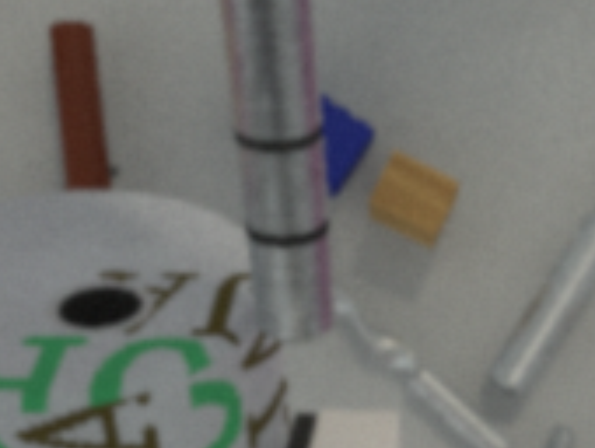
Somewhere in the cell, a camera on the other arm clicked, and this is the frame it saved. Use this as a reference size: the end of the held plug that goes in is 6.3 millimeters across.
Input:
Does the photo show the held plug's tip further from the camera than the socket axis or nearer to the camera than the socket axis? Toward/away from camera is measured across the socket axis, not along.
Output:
nearer
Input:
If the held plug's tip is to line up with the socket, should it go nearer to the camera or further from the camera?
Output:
further
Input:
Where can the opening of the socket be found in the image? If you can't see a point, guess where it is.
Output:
[100, 307]
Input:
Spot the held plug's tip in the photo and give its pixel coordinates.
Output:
[297, 329]
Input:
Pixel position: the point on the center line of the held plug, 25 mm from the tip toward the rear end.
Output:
[267, 19]
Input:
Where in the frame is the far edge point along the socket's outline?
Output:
[99, 286]
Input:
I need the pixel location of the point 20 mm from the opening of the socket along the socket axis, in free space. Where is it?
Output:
[55, 69]
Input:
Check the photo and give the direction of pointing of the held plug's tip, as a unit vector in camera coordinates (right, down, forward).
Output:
[-0.02, 0.77, 0.63]
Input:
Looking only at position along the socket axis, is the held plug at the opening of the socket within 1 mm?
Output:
yes
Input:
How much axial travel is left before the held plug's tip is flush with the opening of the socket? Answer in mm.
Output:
0.2 mm
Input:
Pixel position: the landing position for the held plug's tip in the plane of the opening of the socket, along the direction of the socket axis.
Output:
[297, 331]
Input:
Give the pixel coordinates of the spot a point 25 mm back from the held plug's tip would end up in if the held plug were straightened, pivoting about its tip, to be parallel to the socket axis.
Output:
[267, 19]
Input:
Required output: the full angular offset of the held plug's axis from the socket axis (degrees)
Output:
0°
